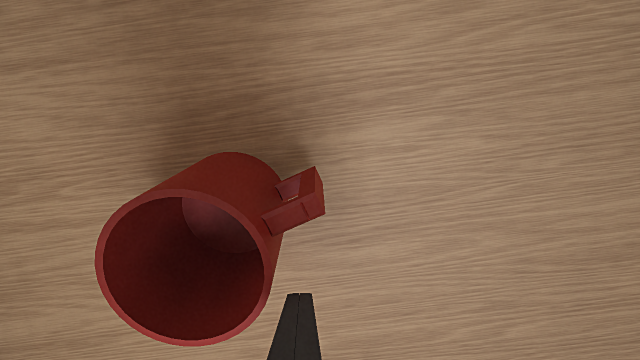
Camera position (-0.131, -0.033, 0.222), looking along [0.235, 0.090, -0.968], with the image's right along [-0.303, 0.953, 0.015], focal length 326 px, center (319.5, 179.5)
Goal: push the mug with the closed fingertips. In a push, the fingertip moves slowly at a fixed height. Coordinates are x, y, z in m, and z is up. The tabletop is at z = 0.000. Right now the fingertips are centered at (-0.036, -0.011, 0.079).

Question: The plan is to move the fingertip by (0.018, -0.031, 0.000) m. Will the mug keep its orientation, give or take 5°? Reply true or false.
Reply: false

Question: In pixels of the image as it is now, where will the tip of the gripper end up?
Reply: (229, 310)

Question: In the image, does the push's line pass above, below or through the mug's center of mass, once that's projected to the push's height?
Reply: Below it
